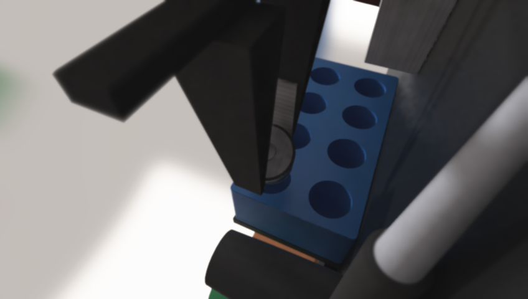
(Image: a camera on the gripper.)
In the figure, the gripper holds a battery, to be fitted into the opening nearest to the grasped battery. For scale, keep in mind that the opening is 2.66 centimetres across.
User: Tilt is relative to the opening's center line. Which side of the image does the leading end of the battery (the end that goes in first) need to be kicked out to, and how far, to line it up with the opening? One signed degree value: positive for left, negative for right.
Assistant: 2.9°

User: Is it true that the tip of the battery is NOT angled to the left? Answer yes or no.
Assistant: yes

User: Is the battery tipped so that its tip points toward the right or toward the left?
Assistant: Its tip points toward the right.

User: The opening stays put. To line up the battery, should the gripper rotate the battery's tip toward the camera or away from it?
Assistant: Rotate the tip 31.2° toward the camera.

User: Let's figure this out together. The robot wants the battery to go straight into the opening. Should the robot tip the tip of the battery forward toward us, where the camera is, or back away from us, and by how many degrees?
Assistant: Forward toward us, 31.2 degrees.
